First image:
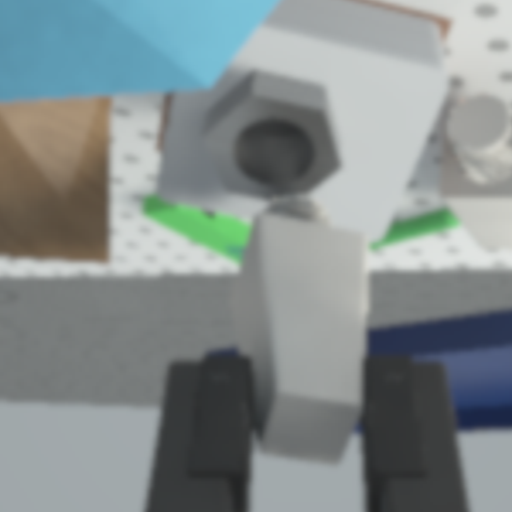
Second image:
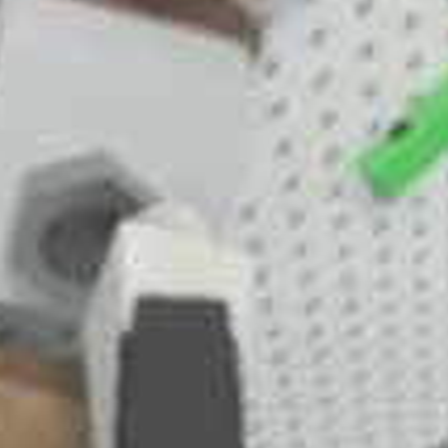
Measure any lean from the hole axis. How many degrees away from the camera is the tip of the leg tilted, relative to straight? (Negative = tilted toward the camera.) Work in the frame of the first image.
8.6°
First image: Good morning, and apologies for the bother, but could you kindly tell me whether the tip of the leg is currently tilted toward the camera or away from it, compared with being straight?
Away
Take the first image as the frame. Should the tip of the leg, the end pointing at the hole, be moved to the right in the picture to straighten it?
Yes
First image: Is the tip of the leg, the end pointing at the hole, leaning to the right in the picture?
No
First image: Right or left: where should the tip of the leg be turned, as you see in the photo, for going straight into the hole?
right
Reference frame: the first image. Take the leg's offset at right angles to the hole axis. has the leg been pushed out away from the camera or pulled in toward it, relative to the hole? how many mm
pushed out away from the camera, 13.9 mm
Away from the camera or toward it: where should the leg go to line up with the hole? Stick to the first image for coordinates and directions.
Toward it
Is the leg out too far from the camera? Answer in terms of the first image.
Yes
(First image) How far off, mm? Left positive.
-4.9 mm
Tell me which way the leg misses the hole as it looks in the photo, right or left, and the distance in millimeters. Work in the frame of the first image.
Right, 4.9 millimeters
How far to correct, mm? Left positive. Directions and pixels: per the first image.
4.9 mm
